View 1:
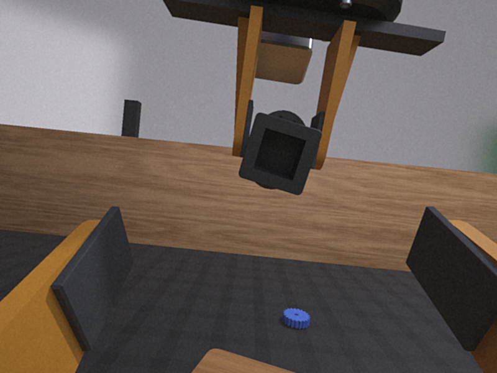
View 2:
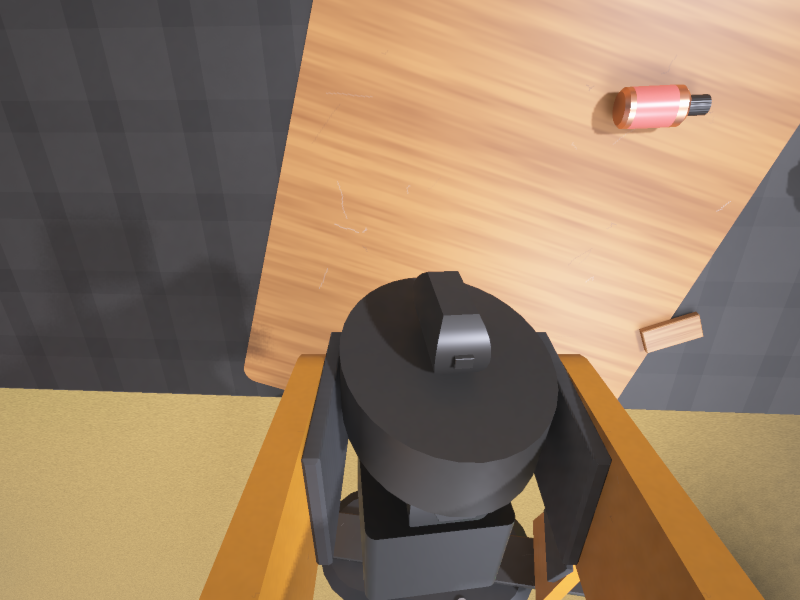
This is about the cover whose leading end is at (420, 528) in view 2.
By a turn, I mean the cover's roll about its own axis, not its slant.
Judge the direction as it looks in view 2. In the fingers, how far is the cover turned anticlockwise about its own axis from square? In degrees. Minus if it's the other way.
8
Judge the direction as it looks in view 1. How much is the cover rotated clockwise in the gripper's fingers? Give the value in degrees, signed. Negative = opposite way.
8
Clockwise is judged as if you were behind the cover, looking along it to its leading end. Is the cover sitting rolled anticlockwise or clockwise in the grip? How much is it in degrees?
Anticlockwise, 8 deg
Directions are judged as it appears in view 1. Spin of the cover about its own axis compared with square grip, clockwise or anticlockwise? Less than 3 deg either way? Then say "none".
Clockwise
